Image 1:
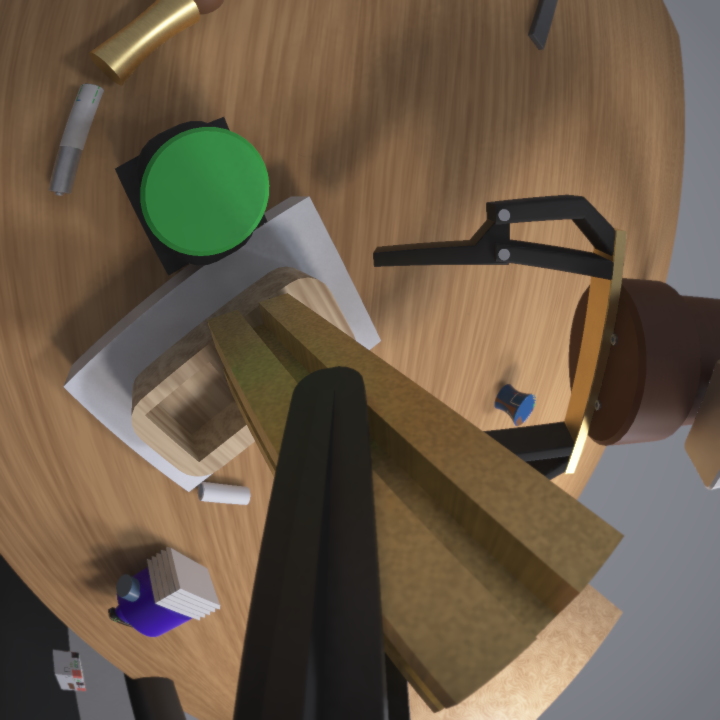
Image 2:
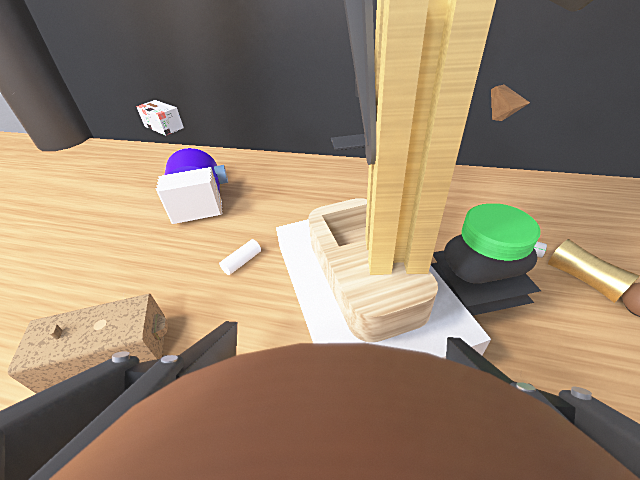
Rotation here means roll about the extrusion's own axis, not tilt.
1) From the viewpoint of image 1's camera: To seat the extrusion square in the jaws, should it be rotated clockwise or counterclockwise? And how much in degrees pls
5° counterclockwise
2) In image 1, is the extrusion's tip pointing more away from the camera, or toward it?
Away
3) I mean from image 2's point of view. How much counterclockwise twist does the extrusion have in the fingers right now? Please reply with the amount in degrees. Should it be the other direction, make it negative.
-5
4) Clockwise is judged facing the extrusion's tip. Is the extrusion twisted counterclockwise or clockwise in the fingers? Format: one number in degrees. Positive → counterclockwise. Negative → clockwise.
5
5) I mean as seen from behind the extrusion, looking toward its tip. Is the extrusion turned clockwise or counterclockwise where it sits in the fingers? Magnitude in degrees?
5° clockwise
